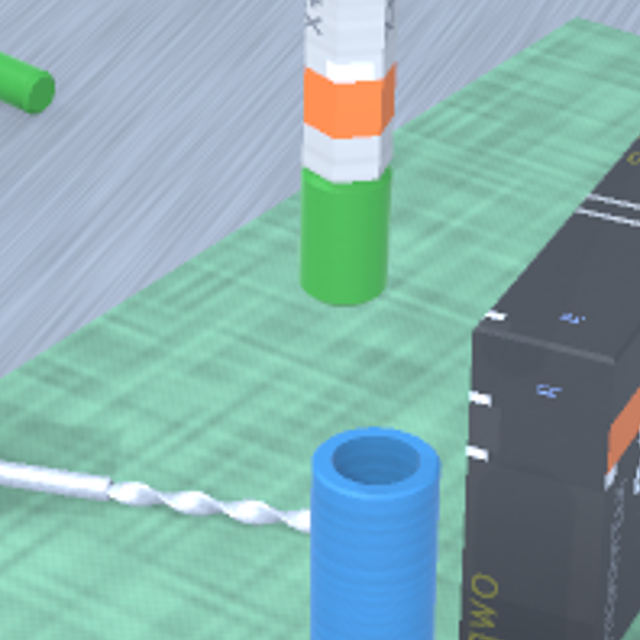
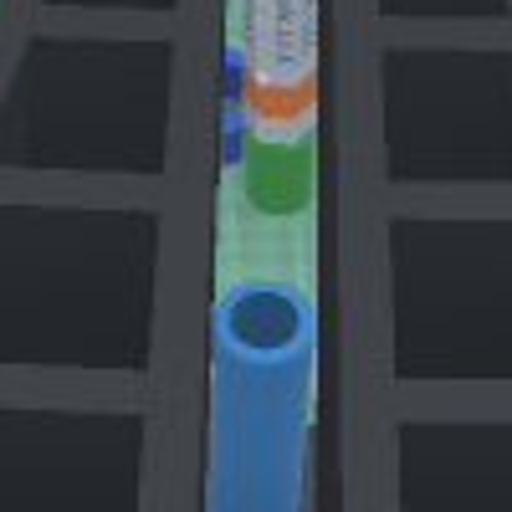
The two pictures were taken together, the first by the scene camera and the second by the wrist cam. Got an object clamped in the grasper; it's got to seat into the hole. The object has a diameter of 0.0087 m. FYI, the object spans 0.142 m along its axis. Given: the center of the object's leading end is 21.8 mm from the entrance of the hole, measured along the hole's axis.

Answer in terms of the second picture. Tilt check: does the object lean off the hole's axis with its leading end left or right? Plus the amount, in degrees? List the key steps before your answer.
Leading end at (279, 193)
20 mm back along its center line: (280, 87)
If it were straight, that would be at (285, 89)
The difference has a component of 5.9 px left
At about 8.62 px/mm, that's 5.9 / 8.62 = 0.7 mm
Its rear end leans asin(0.7 / 20) = 2° that way, so its leading end points right
Answer: Right, 2°
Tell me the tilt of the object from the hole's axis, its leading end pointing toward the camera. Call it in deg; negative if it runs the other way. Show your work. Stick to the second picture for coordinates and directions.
Leading end at (279, 193)
20 mm back along its center line: (280, 87)
If it were straight, that would be at (285, 89)
The difference has a component of 1.9 px away from the camera
At about 6.52 px/mm, that's 1.9 / 6.52 = 0.3 mm
Its rear end leans asin(0.3 / 20) = 1° that way, so its leading end points toward the camera
Answer: 1
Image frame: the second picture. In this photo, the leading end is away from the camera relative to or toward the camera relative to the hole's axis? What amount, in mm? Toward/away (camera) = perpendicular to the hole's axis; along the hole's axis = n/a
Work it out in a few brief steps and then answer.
The second picture: leading end at (279, 193), hole at (264, 320)
The first picture: leading end at (343, 289), hole at (376, 460)
Let g be the gap along the axis, d the offset away from the second picture's camera, and s the offset to the right in the second picture
s ≈ 0.9 mm
In the second picture it looks 15.9 mm out along the axis: 0.56 g + 0.83 d = 15.9
In the first picture it looks 16.7 mm out along the axis: 0.84 g - 0.42 d + 0.36 s = 16.7
Solving: g = 21.7 mm, d = 4.5 mm
Answer: Away, 4.5 mm
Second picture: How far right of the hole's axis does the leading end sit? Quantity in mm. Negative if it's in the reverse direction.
0.9
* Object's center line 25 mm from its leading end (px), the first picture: (350, 59)
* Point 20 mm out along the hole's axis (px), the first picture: (380, 291)
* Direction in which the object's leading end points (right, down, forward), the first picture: [-0.02, 0.81, 0.58]
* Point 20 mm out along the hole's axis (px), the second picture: (269, 230)
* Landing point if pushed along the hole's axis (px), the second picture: (273, 292)
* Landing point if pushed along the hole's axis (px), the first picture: (340, 474)
